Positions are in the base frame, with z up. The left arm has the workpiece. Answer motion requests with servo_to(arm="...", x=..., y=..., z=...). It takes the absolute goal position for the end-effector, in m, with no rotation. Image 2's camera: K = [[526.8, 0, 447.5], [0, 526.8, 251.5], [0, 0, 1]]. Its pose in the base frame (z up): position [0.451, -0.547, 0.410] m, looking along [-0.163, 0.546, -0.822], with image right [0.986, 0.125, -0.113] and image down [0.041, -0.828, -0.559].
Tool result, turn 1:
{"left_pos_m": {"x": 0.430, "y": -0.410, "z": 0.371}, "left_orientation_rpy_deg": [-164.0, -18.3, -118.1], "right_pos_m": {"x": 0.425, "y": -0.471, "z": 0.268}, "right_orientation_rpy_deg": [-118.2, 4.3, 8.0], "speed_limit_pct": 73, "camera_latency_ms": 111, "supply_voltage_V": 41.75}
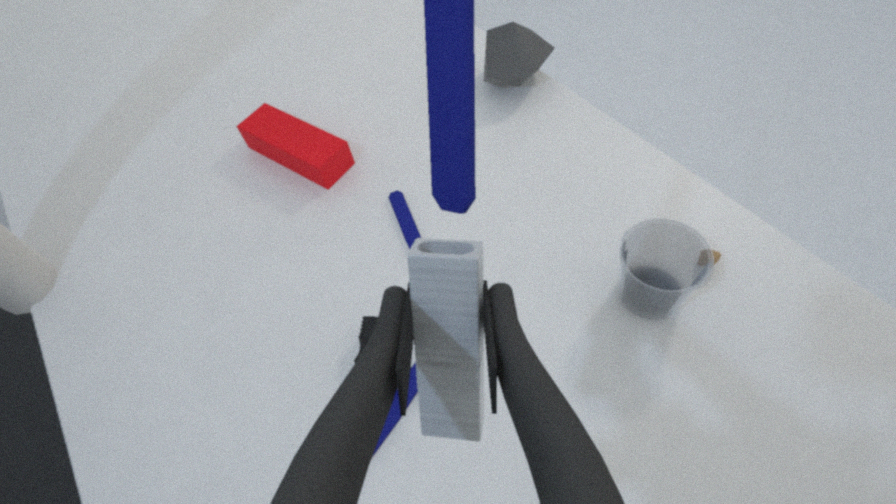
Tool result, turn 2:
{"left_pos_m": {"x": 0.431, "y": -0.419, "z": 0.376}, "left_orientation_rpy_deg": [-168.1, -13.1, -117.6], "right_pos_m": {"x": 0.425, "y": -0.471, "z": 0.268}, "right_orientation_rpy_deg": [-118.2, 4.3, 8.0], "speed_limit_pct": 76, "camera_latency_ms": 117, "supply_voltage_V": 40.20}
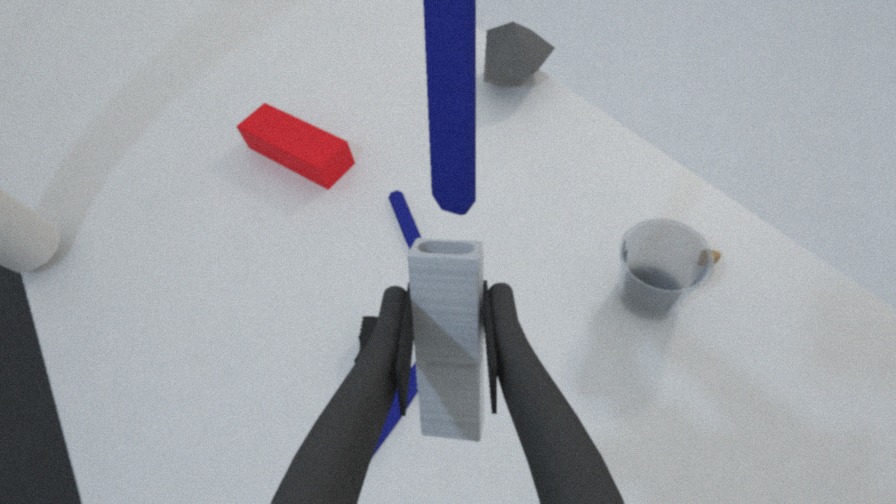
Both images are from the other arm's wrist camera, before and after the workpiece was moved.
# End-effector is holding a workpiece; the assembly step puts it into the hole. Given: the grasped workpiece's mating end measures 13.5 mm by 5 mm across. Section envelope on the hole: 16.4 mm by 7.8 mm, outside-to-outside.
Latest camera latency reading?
117 ms

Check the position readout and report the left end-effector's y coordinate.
-0.419
